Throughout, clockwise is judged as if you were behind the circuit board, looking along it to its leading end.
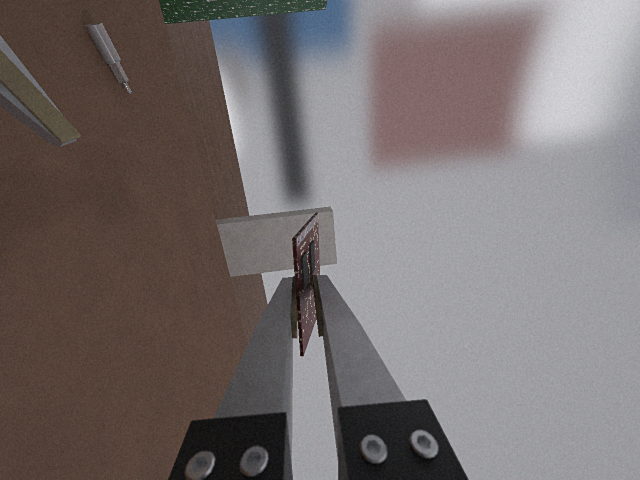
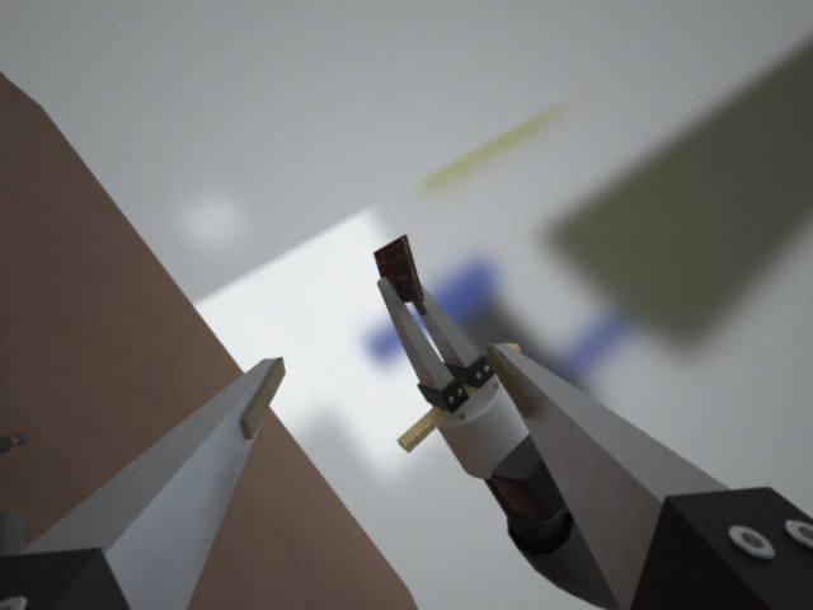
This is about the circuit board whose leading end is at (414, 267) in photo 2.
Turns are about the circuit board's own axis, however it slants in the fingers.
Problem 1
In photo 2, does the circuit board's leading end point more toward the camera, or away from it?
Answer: toward
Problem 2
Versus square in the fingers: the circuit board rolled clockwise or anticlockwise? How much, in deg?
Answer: 16° anticlockwise
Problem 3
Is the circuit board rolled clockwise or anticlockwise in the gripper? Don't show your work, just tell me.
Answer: anticlockwise
